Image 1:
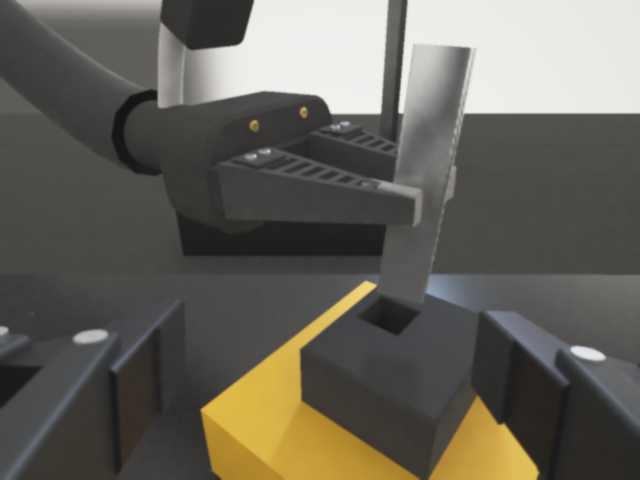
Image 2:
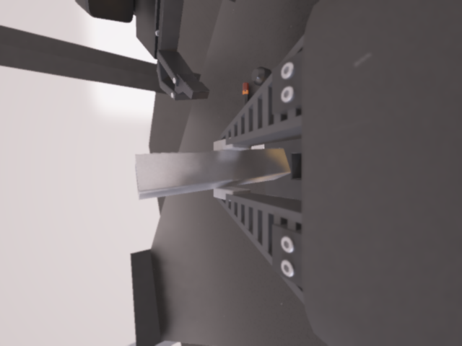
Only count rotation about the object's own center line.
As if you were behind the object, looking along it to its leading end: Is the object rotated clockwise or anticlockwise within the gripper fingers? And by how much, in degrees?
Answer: Anticlockwise, 18°
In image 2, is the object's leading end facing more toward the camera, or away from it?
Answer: Away
